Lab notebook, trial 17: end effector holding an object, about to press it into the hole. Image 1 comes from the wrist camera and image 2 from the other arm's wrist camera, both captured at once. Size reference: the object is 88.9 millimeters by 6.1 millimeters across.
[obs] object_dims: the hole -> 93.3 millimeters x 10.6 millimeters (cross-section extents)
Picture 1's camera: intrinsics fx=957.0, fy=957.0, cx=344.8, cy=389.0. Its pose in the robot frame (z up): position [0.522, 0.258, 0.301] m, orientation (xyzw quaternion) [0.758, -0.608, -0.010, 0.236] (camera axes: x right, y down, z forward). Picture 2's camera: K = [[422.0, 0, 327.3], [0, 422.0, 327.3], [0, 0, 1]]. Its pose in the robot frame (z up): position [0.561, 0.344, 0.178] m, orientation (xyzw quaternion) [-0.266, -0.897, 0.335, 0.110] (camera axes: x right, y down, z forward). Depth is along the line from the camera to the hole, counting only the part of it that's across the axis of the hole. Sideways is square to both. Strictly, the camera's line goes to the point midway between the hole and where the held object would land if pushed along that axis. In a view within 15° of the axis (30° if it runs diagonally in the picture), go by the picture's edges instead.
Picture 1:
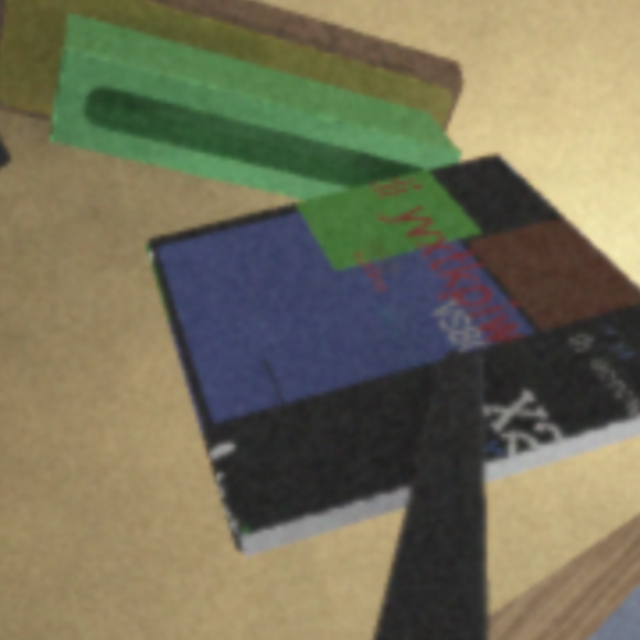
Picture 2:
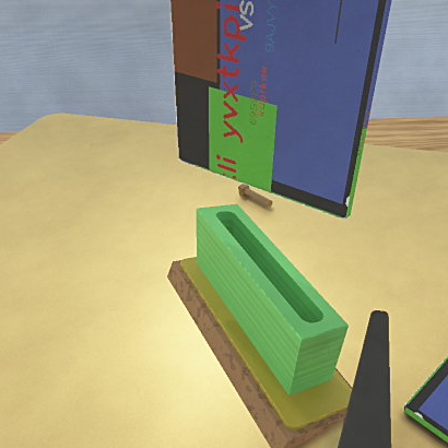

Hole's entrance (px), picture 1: (266, 148)
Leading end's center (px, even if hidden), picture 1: (328, 203)
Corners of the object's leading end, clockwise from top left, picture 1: (151, 239), (492, 154), (492, 170), (155, 254)
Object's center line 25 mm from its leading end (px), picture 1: (360, 253)
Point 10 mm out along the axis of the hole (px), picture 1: (272, 162)
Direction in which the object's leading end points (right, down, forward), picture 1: [-0.30, -0.58, 0.75]
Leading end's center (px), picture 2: (258, 187)
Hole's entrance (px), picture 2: (263, 259)
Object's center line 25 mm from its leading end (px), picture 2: (262, 125)
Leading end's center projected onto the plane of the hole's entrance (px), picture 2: (252, 247)
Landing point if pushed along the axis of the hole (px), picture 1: (305, 156)
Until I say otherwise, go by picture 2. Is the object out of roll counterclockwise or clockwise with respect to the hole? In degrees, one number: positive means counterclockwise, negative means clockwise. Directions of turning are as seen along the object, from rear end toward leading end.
25.7
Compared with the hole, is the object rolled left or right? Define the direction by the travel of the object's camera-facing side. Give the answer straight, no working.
Right
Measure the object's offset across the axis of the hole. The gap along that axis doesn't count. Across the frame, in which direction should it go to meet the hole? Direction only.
right
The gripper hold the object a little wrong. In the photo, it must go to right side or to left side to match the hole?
Right side
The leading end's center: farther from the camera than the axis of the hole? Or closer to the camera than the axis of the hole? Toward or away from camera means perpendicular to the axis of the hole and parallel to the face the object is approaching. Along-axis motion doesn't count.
Farther
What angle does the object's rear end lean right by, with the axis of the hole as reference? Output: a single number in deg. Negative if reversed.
-2.3
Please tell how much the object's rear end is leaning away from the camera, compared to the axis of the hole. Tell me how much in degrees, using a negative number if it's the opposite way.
5.6
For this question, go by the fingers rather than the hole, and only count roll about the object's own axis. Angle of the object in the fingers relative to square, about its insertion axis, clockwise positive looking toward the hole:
-7.3°
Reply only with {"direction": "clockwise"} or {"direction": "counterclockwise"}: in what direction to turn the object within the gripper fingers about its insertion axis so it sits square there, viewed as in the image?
{"direction": "clockwise"}
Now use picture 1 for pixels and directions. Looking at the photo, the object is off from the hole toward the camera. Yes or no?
No
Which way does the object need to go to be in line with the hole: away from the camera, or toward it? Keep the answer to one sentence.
It needs to go toward the camera.
